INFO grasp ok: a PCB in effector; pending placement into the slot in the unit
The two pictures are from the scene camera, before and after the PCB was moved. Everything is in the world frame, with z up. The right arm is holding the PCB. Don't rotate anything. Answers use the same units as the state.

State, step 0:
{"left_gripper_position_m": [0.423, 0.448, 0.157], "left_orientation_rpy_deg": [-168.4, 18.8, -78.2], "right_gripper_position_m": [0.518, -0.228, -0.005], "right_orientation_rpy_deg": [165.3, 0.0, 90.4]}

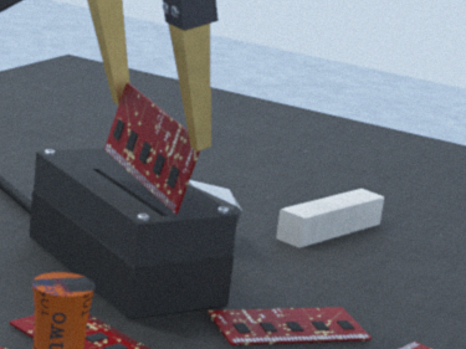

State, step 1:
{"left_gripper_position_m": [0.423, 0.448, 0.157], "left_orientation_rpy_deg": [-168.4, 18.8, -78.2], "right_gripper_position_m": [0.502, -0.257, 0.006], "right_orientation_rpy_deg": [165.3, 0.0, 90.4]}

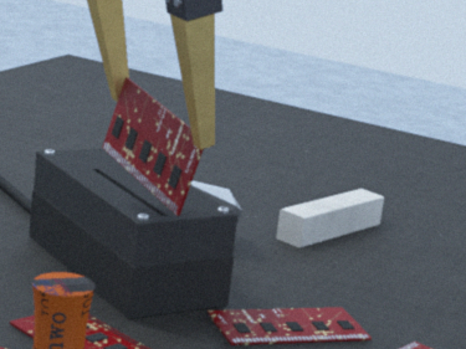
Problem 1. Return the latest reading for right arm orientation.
[165.3, 0.0, 90.4]
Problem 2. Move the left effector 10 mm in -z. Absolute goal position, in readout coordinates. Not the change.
[0.423, 0.448, 0.147]
